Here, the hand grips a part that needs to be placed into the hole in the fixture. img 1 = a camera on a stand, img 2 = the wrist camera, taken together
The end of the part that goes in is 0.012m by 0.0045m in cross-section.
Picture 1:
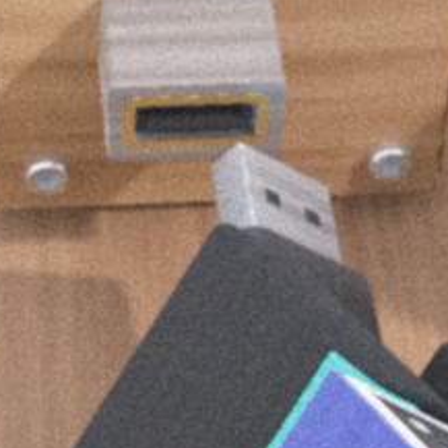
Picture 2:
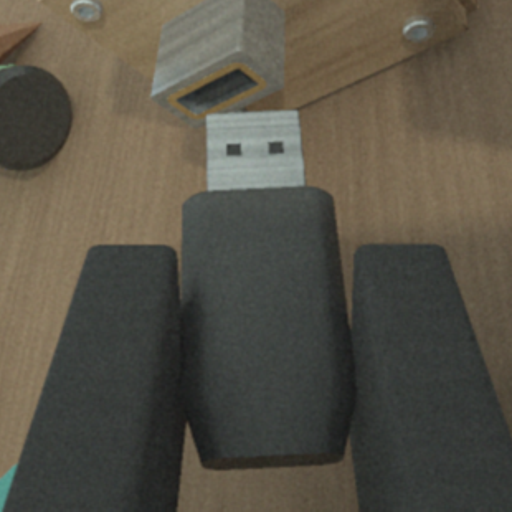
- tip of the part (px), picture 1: (269, 175)
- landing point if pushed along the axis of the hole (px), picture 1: (261, 124)
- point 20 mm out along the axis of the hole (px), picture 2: (205, 218)
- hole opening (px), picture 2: (216, 92)
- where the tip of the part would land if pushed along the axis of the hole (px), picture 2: (255, 77)
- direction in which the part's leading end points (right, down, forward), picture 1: [-0.14, -0.80, 0.58]

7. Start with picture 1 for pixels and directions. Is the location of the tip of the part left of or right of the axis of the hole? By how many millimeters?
right, 6.4 mm

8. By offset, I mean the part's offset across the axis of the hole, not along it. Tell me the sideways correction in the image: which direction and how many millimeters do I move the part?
Left, 6.4 mm
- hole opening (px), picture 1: (196, 121)
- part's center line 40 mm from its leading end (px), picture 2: (272, 459)

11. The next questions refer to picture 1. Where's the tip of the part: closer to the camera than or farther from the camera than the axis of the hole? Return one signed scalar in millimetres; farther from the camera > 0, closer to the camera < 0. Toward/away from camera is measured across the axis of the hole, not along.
1.7

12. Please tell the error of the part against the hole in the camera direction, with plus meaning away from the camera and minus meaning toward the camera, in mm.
+1.7 mm

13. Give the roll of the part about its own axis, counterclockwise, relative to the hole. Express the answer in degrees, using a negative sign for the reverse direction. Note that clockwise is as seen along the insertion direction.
-39.1
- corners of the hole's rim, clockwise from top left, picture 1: (135, 106), (258, 101), (256, 137), (134, 141)
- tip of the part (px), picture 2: (252, 120)
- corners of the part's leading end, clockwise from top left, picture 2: (206, 112), (298, 108), (297, 127), (208, 131)
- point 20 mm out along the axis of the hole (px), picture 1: (215, 266)
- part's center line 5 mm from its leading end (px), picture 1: (276, 215)

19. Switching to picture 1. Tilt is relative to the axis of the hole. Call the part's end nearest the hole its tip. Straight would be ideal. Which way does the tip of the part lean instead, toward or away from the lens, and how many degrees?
Toward the lens, 5.6°

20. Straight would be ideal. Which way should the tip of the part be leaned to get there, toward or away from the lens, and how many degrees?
Away from the lens, 5.6°

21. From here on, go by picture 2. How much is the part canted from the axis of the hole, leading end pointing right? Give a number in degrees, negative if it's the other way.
-5.1

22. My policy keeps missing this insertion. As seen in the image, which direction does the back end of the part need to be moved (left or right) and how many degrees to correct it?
Left, 5.1 degrees
